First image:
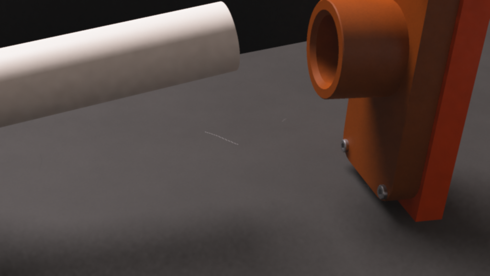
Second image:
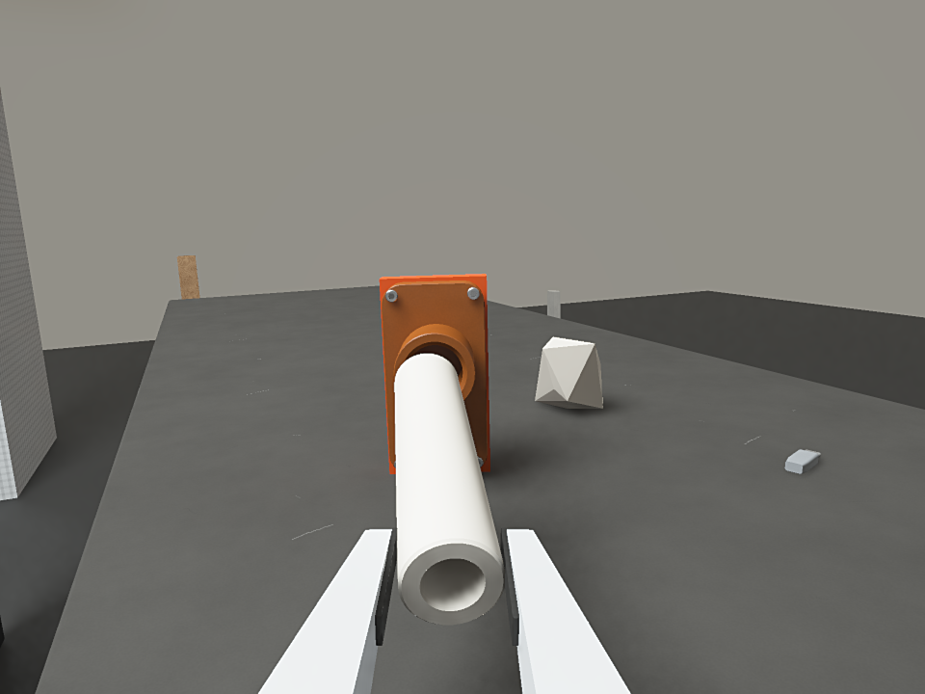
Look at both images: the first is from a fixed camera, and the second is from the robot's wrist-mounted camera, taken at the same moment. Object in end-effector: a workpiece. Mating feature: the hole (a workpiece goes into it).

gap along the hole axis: 38 mm
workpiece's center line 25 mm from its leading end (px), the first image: x=162, y=51
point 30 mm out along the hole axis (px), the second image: x=432, y=390
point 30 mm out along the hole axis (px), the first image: x=247, y=51
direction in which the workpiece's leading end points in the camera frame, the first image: [0.94, -0.25, 0.25]
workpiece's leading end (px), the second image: x=426, y=383
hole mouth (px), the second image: x=434, y=373
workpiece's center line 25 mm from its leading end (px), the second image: x=430, y=411

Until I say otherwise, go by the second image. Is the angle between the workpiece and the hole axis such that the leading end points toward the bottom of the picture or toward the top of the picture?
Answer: up

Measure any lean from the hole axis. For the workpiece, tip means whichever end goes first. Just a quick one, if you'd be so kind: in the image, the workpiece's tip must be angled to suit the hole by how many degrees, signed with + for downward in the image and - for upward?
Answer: +10°
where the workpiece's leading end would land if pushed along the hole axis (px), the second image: x=430, y=362

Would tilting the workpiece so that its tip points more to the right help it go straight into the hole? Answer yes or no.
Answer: yes

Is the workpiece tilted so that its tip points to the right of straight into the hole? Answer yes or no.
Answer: no
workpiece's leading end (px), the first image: x=227, y=36
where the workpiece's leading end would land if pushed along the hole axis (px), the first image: x=323, y=34

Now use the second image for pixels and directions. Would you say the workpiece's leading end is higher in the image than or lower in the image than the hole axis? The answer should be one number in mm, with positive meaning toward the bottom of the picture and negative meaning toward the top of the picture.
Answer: -5

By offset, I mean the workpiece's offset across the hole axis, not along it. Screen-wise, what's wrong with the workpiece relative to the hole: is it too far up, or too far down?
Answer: It's too far up on the screen.

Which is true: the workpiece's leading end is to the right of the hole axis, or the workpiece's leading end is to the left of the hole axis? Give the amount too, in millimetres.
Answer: 2 mm left

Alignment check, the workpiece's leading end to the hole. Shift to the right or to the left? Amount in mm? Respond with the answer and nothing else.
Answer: 2 mm right
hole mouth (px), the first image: x=323, y=49
